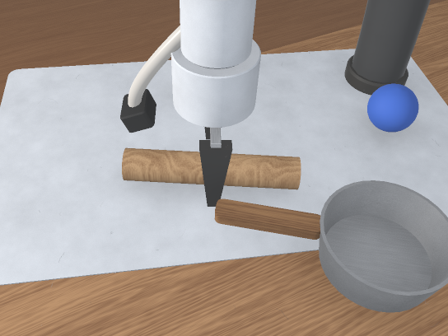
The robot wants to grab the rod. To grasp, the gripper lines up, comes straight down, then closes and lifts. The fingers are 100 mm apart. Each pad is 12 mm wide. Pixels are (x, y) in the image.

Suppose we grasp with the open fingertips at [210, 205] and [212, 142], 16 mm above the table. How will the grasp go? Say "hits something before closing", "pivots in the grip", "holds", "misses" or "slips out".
holds
